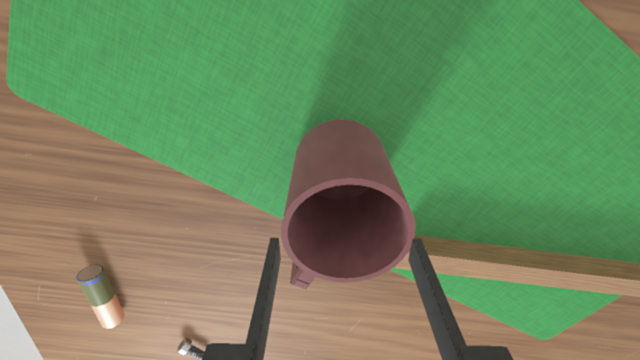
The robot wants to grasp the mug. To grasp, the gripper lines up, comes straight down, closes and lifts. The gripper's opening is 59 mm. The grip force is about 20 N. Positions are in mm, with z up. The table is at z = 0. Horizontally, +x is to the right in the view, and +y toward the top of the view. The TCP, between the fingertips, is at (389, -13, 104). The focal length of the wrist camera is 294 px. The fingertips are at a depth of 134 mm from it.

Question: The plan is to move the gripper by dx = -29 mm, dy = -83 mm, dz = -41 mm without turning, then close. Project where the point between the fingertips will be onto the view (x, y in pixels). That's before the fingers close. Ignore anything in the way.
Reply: (296, 295)

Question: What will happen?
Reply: The fingers miss it, and close on air.

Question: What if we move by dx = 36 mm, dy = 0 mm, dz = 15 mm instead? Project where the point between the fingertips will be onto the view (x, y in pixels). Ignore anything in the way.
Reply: (435, 275)

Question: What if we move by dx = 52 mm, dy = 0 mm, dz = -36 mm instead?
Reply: (433, 204)
